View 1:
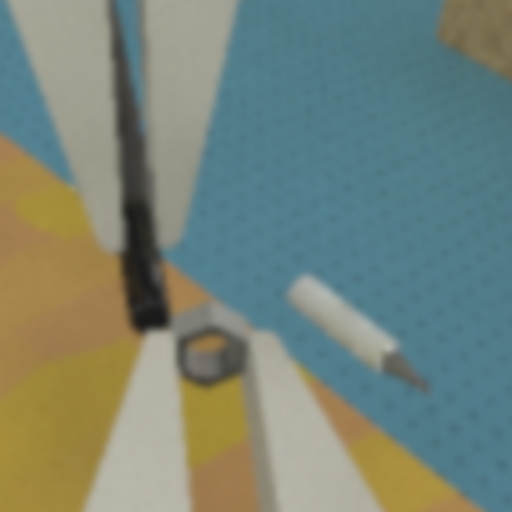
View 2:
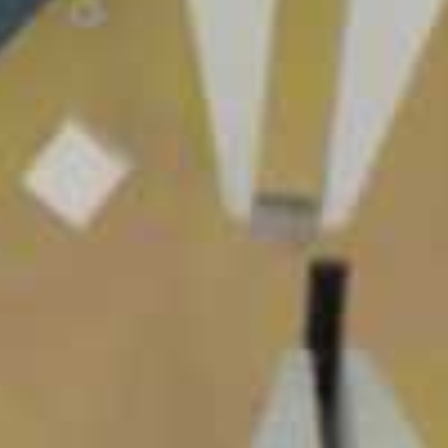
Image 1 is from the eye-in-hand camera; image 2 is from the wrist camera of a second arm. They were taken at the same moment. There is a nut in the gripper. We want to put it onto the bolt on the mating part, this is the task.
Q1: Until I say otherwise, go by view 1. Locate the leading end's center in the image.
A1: (206, 331)
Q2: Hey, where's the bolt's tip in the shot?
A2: (151, 321)
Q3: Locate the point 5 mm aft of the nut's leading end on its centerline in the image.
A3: (209, 357)
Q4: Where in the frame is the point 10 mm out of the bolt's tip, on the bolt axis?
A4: (160, 375)
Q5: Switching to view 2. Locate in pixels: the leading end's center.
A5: (282, 237)
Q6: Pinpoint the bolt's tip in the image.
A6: (328, 262)
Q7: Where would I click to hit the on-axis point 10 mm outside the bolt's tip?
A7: (333, 192)
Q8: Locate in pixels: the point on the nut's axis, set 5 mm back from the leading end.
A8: (286, 203)
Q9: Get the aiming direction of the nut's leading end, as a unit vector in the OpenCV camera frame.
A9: [-0.10, 0.92, 0.38]
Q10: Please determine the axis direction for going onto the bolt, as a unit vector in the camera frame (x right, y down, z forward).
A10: [-0.03, 0.94, 0.35]
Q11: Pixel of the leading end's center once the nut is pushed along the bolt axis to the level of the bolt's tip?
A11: (281, 261)
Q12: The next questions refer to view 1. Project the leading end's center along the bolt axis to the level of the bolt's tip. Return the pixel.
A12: (202, 313)
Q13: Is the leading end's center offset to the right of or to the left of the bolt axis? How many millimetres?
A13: right, 6.8 mm
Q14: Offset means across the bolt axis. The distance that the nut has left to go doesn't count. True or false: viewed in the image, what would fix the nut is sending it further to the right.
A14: False
